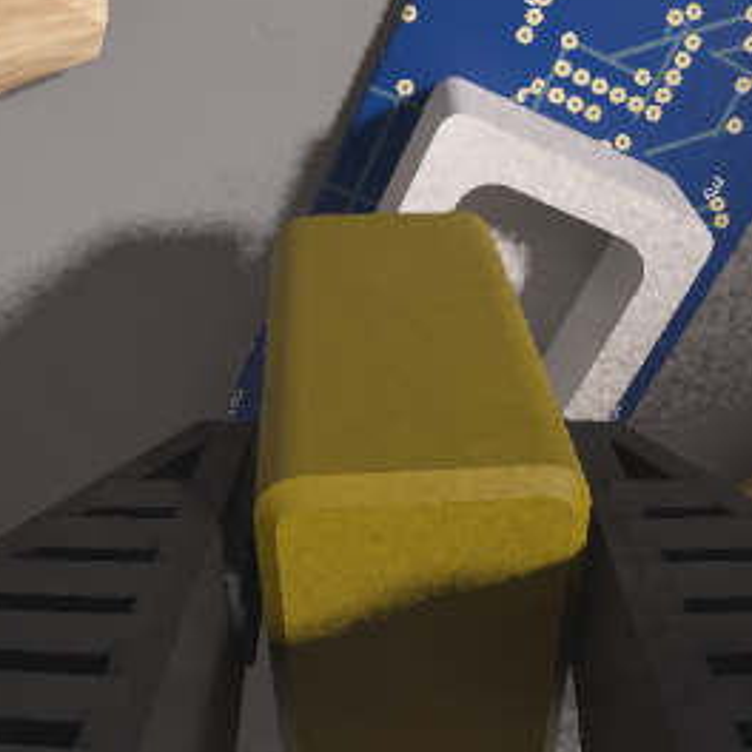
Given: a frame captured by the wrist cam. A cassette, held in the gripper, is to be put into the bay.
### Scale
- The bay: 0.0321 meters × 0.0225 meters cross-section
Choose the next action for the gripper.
Swing the cassette's back end 4.2° left, pivoting on its leading end. Roll it 24.2° clockwise, as seen from its back end. Shift the cassette 12.3 mm right and 6.8 mm farther from the camera. Then push it straight in.
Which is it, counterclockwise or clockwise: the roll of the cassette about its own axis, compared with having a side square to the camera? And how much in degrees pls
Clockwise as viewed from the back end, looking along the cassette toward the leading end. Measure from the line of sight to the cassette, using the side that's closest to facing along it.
Clockwise, 5.6°
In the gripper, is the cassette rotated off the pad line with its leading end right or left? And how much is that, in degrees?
Left, 4.6°
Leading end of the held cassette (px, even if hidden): (383, 350)
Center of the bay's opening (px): (501, 335)
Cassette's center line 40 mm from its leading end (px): (421, 644)
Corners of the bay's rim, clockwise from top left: (473, 170), (658, 255), (524, 477), (352, 412)
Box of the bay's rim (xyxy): [352, 170, 658, 477]
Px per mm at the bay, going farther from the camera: 8.0
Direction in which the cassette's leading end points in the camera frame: [-0.08, -0.54, 0.83]
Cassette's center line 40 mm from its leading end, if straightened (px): (375, 639)
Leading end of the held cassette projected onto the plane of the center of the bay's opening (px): (385, 289)
